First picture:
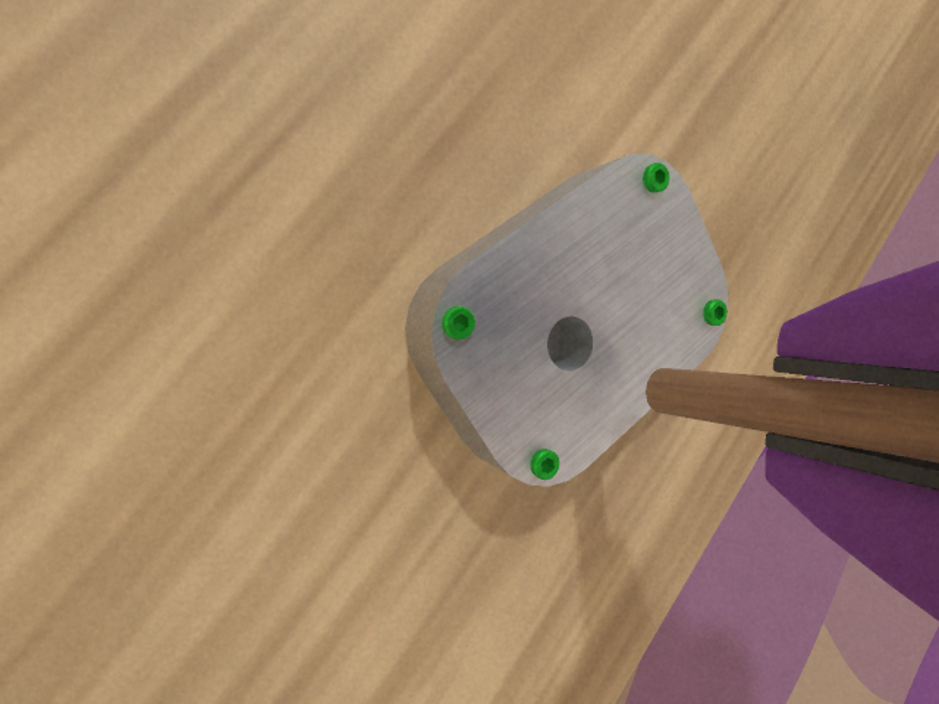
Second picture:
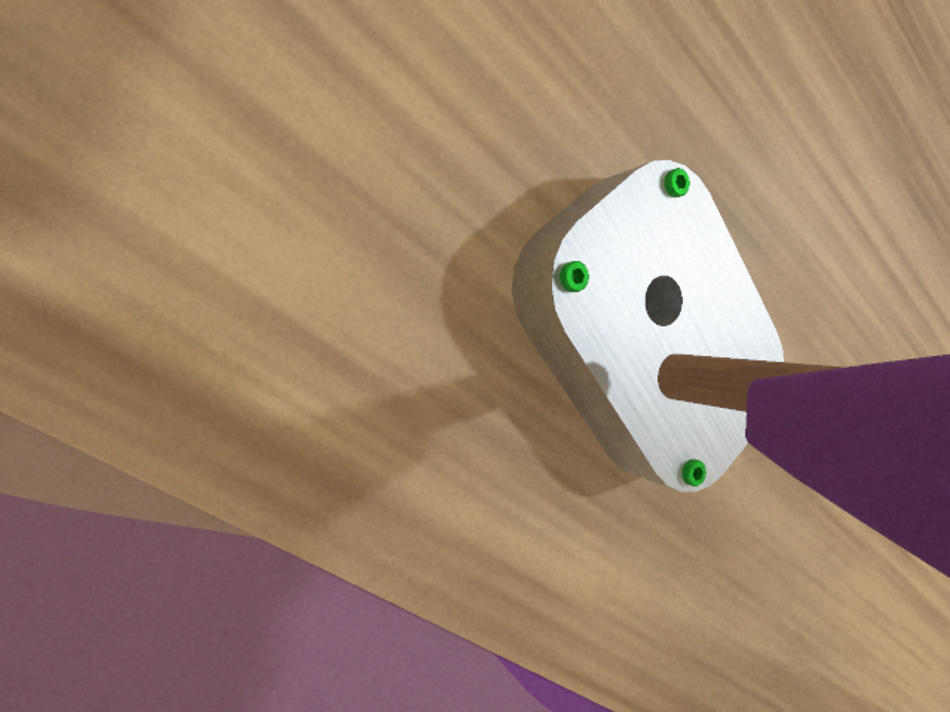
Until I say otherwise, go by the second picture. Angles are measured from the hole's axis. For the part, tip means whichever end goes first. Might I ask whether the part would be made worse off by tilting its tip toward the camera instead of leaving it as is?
Yes
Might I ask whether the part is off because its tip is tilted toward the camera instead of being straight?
Yes
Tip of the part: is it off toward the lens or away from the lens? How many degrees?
Toward the lens, 3°
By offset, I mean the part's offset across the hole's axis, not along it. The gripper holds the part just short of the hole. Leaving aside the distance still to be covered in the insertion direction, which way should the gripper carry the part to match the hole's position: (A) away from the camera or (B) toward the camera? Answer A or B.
A
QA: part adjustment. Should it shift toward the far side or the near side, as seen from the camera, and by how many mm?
Far side, 5.1 mm
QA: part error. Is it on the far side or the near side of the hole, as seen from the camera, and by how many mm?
Near side, 5.1 mm
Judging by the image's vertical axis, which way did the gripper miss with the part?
Down
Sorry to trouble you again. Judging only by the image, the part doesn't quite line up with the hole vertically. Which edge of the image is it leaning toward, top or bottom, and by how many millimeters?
Bottom, 10.8 mm
